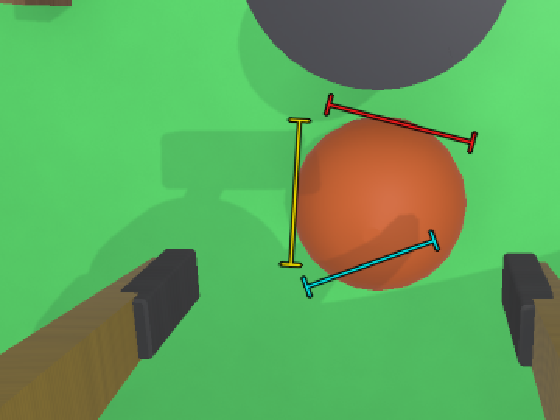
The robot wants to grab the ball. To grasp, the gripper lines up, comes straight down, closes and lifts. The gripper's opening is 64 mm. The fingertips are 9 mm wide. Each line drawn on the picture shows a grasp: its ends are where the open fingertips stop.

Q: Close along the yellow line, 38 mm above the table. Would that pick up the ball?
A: No.
